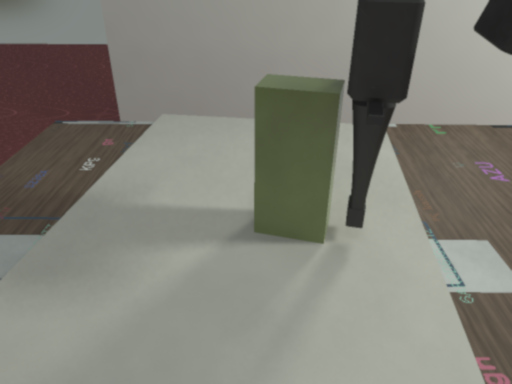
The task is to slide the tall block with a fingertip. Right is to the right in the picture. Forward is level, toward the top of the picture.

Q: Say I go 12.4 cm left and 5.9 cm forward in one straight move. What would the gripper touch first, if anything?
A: The tall block
